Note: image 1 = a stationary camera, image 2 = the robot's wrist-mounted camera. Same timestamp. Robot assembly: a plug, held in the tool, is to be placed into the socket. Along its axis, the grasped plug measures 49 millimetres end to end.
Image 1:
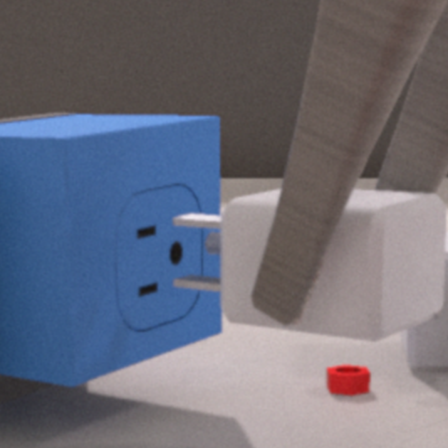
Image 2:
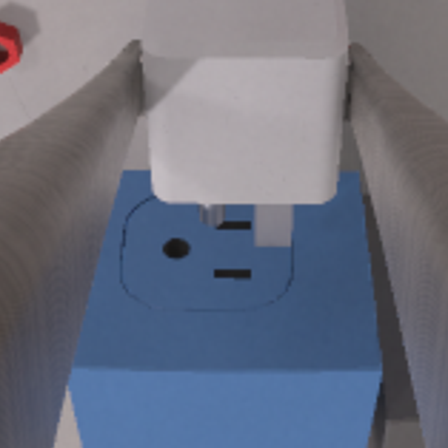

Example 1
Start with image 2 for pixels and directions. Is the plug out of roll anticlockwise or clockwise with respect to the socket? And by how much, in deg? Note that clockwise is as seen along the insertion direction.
Clockwise, 1°
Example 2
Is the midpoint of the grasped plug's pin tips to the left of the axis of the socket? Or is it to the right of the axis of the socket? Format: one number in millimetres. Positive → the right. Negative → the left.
7
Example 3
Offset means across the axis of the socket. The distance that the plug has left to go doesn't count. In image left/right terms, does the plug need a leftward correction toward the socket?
Yes
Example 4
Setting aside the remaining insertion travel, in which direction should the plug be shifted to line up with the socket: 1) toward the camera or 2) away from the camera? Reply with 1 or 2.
2
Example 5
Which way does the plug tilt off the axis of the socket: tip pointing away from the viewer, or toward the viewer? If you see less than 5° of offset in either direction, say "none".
none
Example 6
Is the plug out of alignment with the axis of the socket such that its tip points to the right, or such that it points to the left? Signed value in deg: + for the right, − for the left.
0
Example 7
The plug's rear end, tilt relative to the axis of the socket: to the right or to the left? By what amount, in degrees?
0°
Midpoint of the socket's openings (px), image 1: (161, 257)
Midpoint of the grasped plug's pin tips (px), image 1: (194, 246)
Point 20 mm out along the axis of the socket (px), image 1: (238, 264)
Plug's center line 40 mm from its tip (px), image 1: (369, 262)
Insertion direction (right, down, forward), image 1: [-0.76, -0.11, 0.64]
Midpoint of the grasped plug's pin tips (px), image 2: (244, 218)
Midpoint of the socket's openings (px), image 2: (206, 249)
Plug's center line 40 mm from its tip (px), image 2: (245, 46)
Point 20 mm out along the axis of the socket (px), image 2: (205, 178)
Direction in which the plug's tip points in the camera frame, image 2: [-0.01, 0.83, 0.56]
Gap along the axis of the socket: 14 mm
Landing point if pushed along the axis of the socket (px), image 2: (243, 266)
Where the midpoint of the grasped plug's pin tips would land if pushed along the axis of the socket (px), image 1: (141, 242)
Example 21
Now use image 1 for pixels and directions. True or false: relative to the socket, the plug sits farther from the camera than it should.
False
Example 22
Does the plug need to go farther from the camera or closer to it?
Farther from the camera, by 8 mm.
